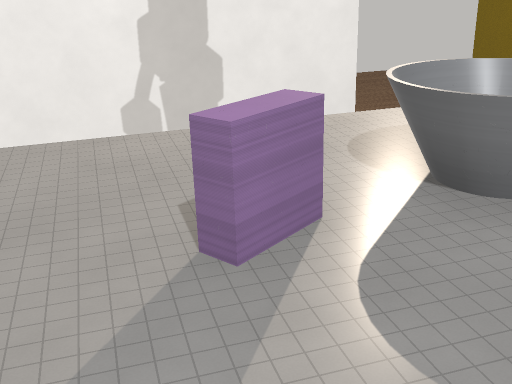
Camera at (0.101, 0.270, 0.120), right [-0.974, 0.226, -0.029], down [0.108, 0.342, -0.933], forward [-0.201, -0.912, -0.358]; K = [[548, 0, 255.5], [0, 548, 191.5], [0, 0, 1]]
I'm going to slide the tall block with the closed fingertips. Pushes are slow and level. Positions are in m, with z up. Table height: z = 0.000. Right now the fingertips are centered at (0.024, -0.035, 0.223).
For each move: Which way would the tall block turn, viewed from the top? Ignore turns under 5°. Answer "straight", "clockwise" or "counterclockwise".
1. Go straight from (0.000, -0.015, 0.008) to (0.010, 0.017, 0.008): clockwise
